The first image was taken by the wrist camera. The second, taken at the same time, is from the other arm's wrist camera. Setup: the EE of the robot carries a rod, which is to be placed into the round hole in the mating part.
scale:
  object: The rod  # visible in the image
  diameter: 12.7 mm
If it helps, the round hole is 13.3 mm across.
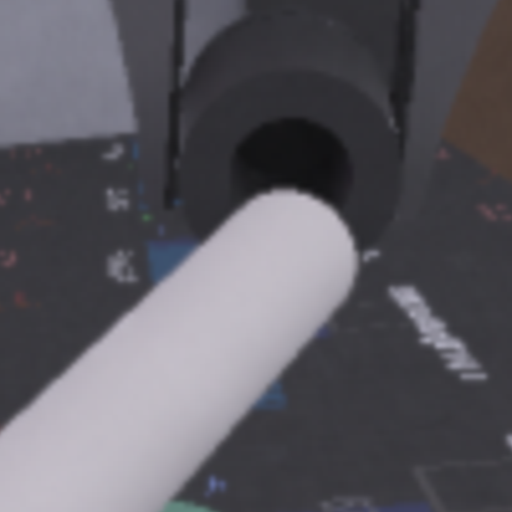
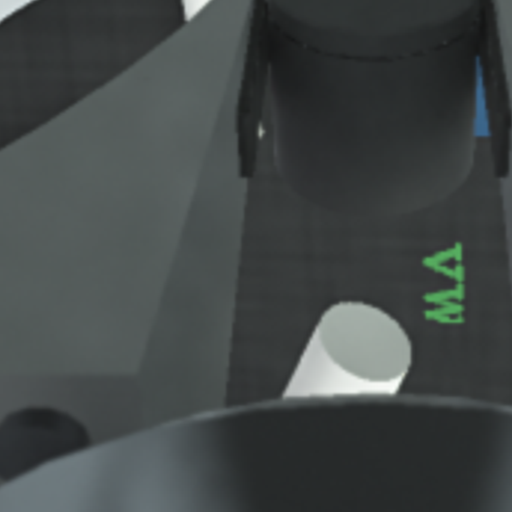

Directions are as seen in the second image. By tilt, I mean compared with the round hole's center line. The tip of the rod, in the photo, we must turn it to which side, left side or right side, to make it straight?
left

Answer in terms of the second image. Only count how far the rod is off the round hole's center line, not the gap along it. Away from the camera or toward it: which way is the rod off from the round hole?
toward

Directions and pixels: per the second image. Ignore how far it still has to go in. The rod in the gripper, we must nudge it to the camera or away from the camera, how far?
Away from the camera, 2 mm.

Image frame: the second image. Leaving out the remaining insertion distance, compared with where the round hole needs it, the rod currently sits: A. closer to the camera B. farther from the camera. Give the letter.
A

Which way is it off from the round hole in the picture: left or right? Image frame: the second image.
Left

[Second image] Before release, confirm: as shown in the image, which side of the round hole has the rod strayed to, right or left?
Left

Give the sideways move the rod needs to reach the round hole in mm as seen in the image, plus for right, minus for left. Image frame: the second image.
+1 mm
